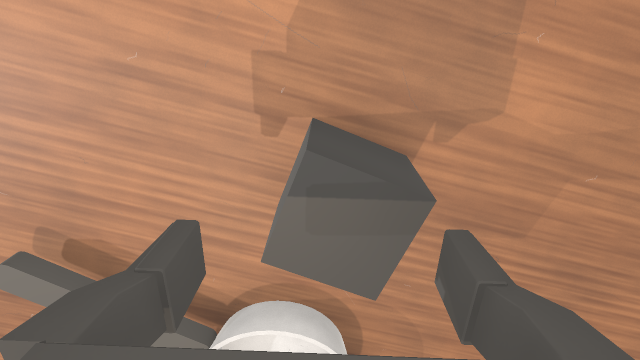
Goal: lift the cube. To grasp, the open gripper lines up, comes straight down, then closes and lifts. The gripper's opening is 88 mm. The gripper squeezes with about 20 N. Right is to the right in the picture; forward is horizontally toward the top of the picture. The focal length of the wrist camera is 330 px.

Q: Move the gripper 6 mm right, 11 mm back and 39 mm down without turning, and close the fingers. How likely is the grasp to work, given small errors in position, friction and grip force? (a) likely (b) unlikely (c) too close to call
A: a
